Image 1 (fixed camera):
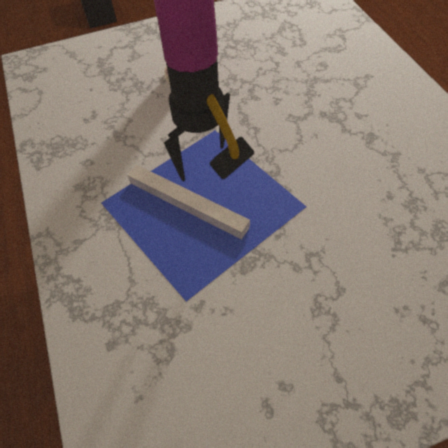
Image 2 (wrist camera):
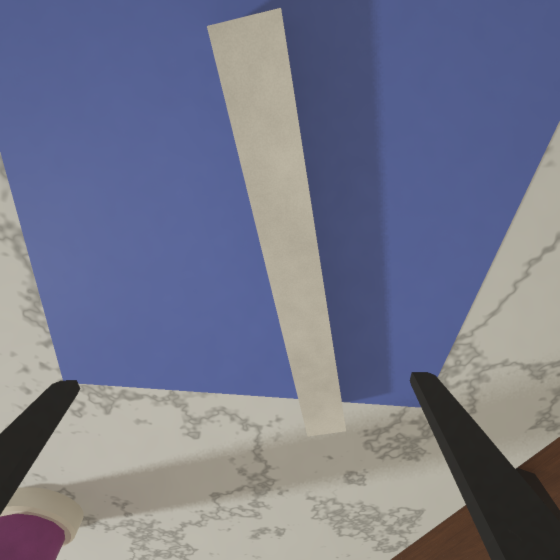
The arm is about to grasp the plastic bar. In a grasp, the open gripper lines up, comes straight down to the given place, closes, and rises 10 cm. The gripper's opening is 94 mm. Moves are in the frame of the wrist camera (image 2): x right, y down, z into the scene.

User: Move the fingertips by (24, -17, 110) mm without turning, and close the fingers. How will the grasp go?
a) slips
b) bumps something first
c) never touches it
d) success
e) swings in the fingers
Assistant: c

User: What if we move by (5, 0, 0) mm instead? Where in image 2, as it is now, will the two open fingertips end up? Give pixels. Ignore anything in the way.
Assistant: (96, 384) and (427, 376)

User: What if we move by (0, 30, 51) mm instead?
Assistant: (149, 417) and (364, 412)

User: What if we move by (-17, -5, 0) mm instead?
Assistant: (17, 367) and (349, 359)

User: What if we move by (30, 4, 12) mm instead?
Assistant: (196, 384) and (491, 377)

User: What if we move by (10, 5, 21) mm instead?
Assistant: (144, 380) and (416, 374)

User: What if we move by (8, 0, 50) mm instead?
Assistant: (168, 348) and (385, 343)

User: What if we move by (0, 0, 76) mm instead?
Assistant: (168, 337) and (352, 333)
